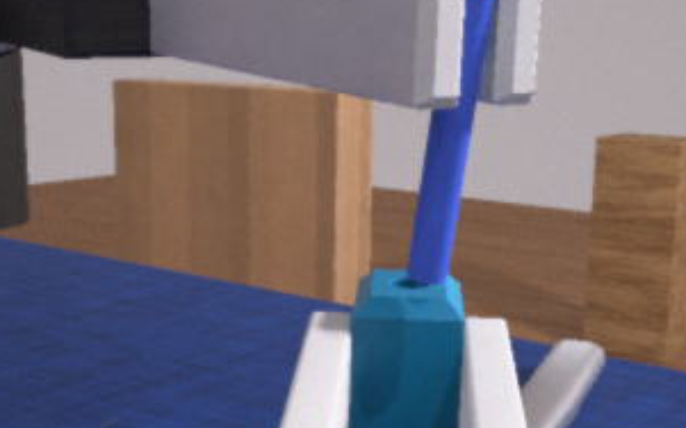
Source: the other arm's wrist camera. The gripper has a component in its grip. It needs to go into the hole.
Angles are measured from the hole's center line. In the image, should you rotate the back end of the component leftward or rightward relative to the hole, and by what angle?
Leftward, 6°
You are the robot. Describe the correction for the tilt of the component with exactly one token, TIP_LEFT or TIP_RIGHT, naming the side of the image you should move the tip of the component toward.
TIP_RIGHT
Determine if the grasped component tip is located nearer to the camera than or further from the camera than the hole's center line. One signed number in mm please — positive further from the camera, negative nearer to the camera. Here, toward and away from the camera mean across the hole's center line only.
-16
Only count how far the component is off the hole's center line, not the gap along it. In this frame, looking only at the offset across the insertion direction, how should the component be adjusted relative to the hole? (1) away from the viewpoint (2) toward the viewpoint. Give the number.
1
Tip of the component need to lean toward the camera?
Yes
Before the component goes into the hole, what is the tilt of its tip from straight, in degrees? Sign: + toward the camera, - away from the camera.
-8°
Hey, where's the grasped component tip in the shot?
[426, 275]
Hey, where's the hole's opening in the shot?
[409, 282]
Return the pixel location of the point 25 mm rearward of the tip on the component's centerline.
[467, 23]
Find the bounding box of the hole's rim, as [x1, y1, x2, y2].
[390, 277, 428, 288]
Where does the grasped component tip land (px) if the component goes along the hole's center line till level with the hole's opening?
[424, 327]
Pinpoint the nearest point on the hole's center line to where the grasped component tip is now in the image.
[411, 237]
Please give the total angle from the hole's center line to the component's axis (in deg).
10 degrees
